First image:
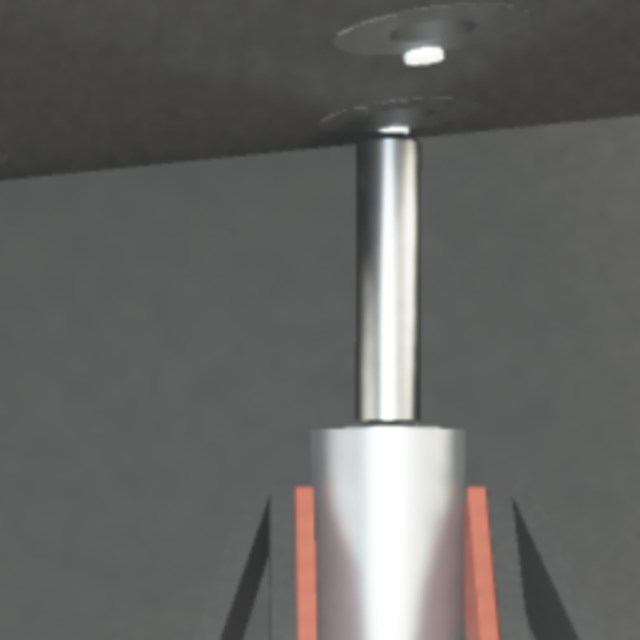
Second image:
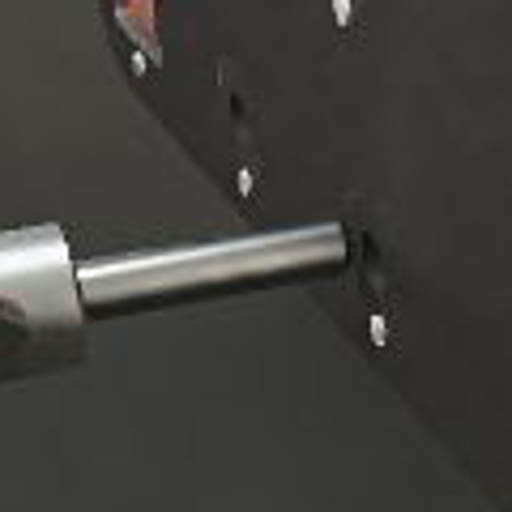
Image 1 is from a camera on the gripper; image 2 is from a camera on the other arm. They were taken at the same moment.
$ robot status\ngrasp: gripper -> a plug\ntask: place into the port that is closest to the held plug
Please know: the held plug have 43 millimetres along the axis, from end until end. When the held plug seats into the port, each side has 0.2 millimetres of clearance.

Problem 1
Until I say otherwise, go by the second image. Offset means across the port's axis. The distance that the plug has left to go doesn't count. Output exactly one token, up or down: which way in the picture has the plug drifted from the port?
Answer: up
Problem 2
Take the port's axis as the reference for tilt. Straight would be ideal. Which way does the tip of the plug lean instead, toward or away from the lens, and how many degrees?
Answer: Toward the lens, 5°
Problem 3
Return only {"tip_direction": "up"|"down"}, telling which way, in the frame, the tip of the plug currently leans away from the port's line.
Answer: {"tip_direction": "down"}
